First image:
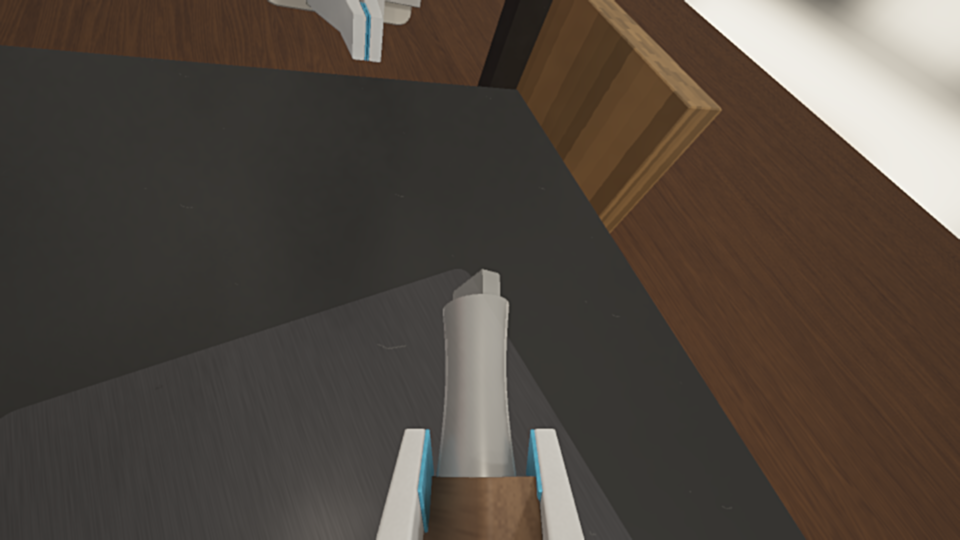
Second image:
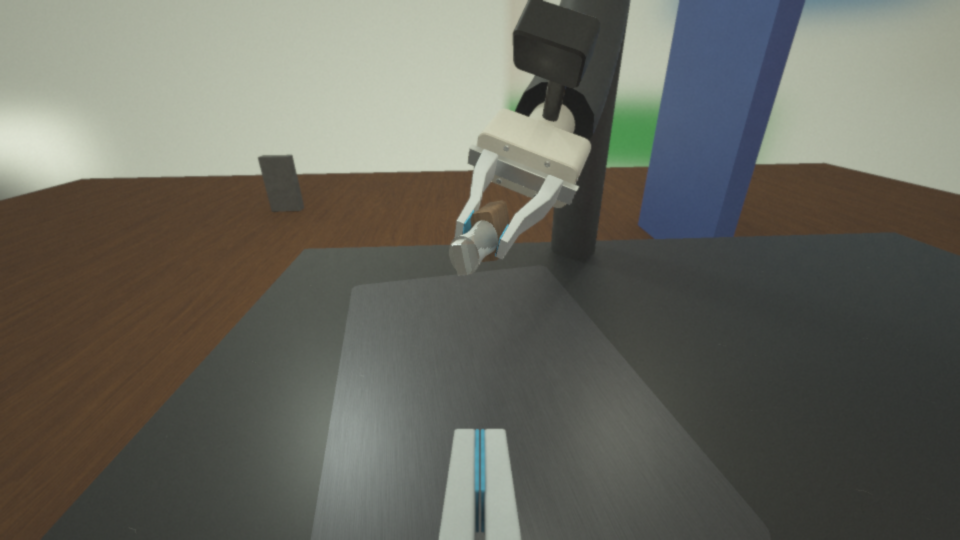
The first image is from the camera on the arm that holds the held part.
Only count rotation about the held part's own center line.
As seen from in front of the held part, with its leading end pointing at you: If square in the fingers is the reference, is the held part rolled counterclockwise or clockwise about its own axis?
Counterclockwise
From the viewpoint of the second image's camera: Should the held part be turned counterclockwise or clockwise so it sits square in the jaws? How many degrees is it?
Clockwise, 31 deg
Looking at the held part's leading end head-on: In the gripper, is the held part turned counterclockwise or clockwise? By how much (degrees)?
Counterclockwise, 31 deg
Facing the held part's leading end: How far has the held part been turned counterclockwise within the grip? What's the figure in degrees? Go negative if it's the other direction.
31
